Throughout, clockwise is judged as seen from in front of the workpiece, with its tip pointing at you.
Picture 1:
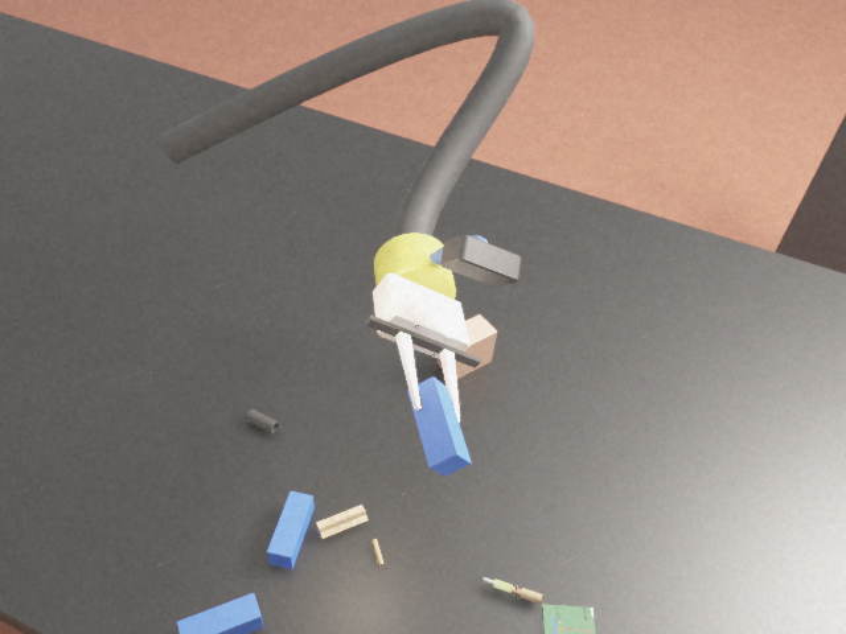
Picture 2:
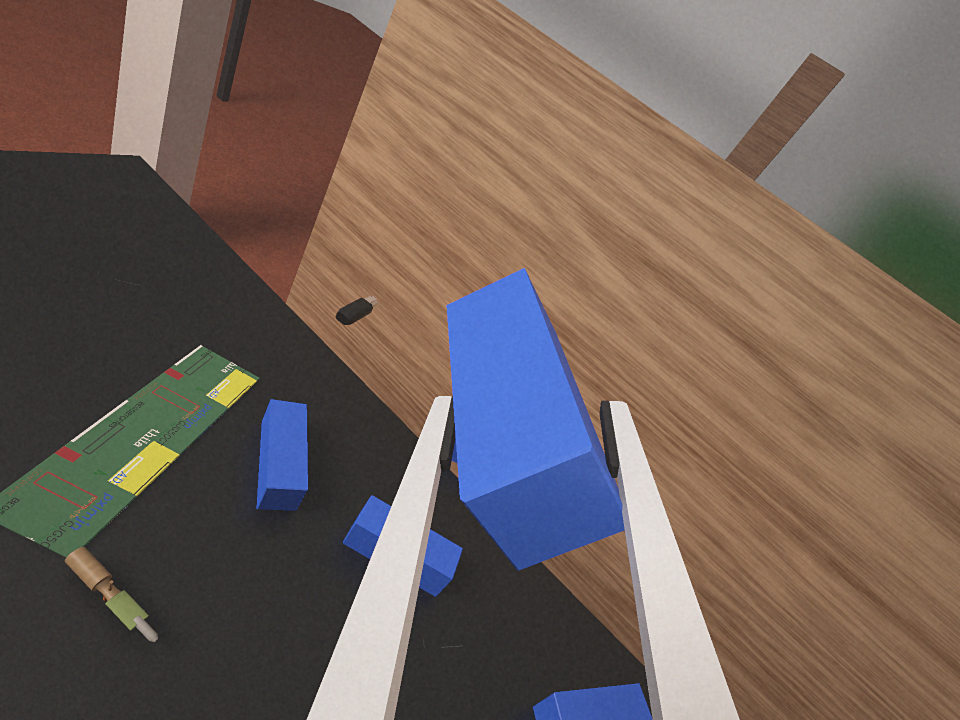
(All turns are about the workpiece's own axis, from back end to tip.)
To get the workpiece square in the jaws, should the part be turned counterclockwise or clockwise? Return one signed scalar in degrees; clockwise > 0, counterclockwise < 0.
-24.1

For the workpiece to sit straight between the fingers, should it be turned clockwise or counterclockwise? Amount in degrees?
Counterclockwise, 24.1 degrees

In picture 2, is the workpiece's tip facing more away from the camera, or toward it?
Away
